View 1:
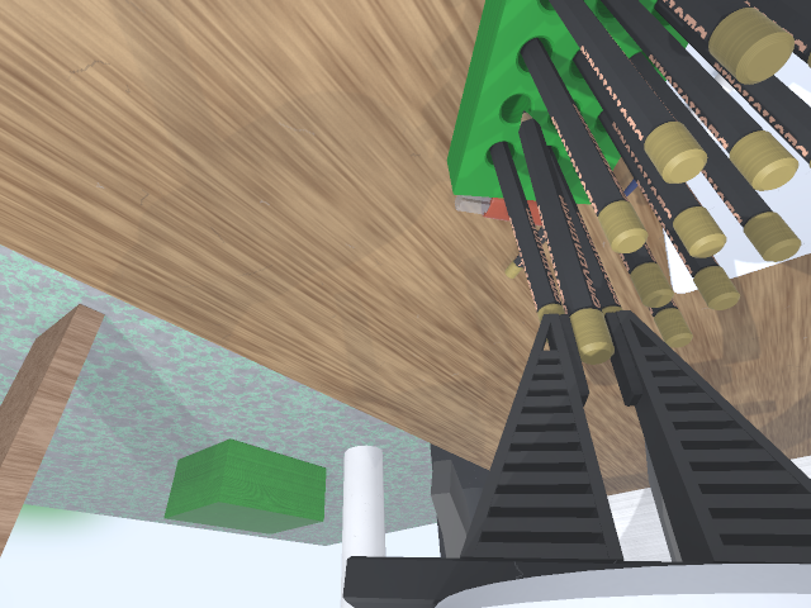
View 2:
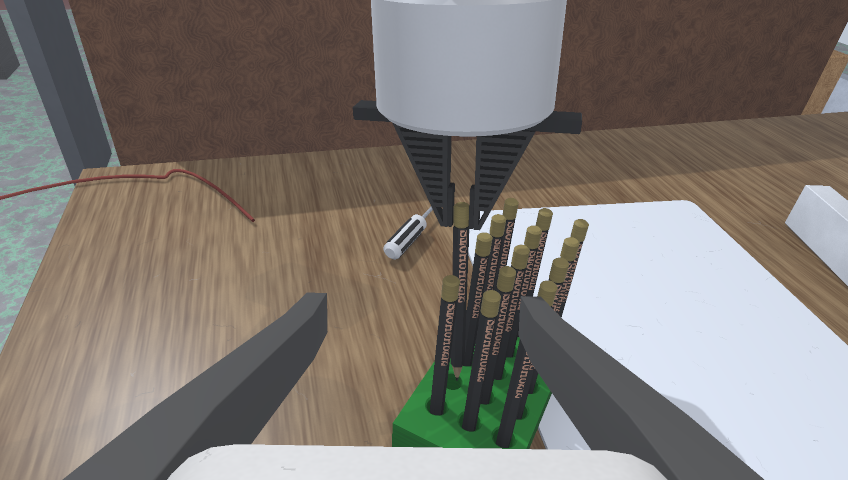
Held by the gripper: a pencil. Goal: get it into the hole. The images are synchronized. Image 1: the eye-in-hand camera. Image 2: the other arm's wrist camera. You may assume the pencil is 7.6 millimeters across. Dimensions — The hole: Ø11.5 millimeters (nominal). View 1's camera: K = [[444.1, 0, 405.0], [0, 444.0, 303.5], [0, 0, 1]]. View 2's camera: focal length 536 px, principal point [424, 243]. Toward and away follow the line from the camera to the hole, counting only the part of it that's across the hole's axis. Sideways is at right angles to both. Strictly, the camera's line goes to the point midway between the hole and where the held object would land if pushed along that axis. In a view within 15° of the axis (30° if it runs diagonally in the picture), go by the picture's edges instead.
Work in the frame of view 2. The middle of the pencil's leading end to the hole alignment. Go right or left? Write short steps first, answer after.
Leading end at [456, 380], hole at [452, 380]
Gap along the axis ≈ 1.2 mm
Pushed straight in, it lands at [456, 381]
Its miss has a component of 4.4 px right
Scale that way ≈ 1.78 px/mm
Offset = 4.4 / 1.78 = 2.5 mm
So: left

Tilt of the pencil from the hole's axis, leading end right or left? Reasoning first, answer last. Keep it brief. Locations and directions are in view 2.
Leading end at [456, 380]
50 mm back along its center line: [459, 309]
If it were straight, that would be at [466, 316]
The difference has a component of 8.0 px left
At about 1.97 px/mm, that's 8.0 / 1.97 = 4.1 mm
Its tail end leans asin(4.1 / 50) = 5° that way, so its leading end points right
So: right

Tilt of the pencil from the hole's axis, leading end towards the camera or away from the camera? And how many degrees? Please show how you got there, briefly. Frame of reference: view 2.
If it were straight, the pencil would be seen about 40° from end-on
It's seen about 45° from end-on
Its tail end leans 45 - 40 = 5° away from the camera, so its leading end points towards the camera
So: towards, 5 degrees
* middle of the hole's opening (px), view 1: [516, 110]
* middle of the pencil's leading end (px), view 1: [524, 111]
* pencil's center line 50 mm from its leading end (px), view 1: [547, 189]
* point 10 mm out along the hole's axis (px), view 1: [522, 125]
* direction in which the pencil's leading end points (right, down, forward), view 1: [0.04, -0.75, 0.66]
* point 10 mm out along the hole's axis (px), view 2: [454, 368]
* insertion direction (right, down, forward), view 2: [-0.06, 0.80, 0.59]
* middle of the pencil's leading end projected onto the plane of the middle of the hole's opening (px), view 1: [523, 109]
